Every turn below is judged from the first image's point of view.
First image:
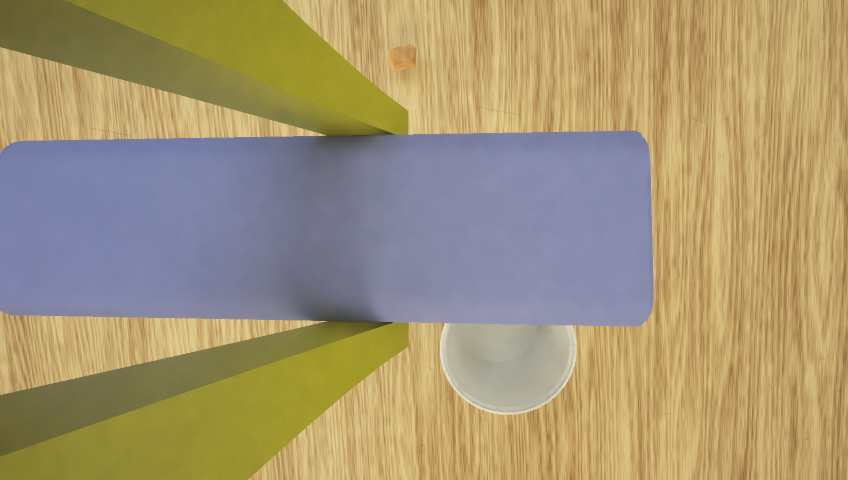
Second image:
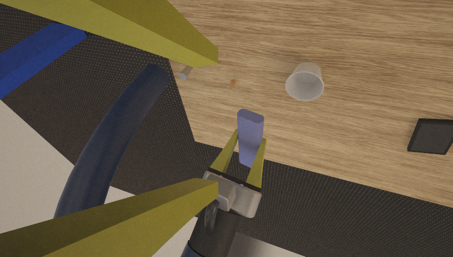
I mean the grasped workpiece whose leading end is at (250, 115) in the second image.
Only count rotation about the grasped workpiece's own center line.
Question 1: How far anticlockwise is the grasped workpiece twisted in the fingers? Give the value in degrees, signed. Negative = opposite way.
4
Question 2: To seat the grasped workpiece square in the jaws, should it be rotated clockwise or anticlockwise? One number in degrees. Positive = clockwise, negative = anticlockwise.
4
